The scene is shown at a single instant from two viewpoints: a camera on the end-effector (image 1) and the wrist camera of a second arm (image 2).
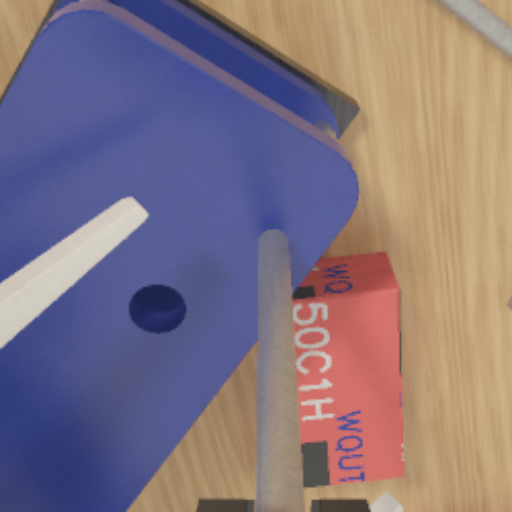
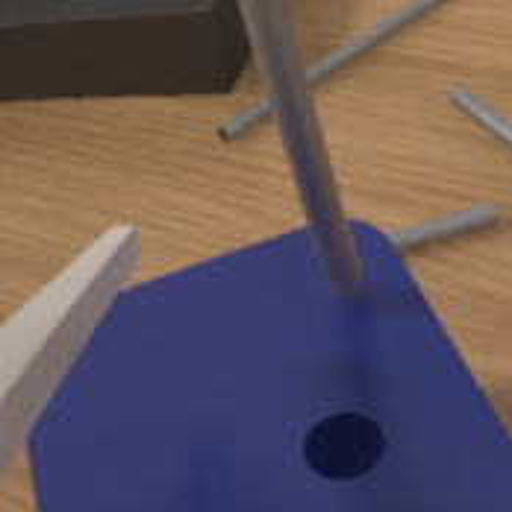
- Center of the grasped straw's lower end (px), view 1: x=273, y=242
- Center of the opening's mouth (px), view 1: x=157, y=309
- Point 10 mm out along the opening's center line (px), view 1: x=155, y=337
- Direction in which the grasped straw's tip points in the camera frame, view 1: [0.00, -0.42, 0.91]
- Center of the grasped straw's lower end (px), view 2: x=347, y=286
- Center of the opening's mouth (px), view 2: x=343, y=445
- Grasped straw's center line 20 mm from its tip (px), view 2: x=317, y=189
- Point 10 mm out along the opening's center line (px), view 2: x=332, y=401
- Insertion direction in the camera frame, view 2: [0.06, 0.71, 0.70]
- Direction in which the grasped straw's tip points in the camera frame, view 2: [0.13, 0.69, 0.71]
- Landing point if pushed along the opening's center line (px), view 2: x=350, y=299
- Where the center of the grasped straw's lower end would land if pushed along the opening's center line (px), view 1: x=272, y=235
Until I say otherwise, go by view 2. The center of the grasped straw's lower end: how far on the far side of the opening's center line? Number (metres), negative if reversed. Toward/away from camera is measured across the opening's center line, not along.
+0.0272
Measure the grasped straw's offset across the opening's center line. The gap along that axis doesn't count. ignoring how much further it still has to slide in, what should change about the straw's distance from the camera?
make it closer
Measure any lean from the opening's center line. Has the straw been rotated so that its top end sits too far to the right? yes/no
no
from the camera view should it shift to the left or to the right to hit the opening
to the left
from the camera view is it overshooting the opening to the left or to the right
to the right
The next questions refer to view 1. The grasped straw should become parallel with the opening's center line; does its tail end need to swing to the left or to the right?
Right
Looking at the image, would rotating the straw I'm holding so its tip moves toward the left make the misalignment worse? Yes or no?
No
